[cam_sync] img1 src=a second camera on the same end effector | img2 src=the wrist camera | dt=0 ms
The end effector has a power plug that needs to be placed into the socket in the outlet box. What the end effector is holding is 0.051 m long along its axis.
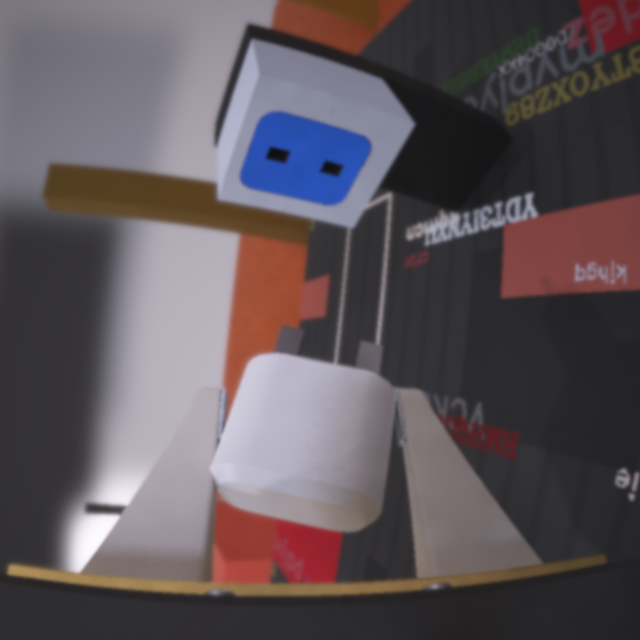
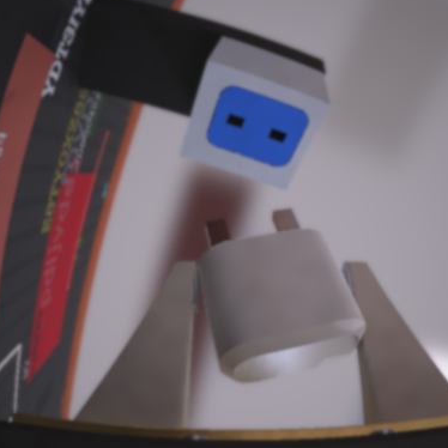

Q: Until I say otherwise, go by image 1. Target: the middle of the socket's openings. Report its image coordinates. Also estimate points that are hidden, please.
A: (305, 161)
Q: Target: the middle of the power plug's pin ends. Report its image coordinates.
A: (331, 338)
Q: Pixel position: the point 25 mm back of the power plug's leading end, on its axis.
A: (314, 412)
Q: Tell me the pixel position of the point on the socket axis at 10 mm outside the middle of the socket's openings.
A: (309, 175)
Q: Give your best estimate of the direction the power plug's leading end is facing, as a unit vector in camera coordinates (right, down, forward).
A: [0.24, -0.81, 0.54]
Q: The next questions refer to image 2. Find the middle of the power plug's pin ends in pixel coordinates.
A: (248, 217)
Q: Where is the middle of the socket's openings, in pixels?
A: (256, 128)
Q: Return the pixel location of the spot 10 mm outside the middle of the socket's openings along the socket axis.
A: (255, 137)
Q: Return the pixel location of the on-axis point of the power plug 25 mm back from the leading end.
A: (270, 278)
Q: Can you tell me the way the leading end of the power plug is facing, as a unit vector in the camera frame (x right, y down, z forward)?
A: [-0.24, -0.78, 0.58]
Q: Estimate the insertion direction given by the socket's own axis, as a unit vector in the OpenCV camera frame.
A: [0.10, -0.74, 0.66]
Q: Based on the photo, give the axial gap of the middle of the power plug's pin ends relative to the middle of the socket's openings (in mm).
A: 79
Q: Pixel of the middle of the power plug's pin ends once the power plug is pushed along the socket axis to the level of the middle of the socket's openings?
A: (263, 113)
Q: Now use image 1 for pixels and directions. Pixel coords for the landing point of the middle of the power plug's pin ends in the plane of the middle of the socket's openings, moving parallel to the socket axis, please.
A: (297, 179)
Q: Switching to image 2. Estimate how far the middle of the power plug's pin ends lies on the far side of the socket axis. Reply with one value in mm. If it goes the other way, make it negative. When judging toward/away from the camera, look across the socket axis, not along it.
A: -9
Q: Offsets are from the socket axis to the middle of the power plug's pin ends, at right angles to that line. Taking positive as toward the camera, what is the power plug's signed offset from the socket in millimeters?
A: +9 mm
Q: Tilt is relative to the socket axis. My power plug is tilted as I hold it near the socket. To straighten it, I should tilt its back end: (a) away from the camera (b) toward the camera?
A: b
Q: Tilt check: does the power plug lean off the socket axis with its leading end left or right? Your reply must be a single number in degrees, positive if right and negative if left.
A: -20
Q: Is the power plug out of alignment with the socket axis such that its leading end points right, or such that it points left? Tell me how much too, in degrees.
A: 20 deg left
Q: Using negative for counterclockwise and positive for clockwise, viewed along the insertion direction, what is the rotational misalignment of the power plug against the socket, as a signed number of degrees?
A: -18°
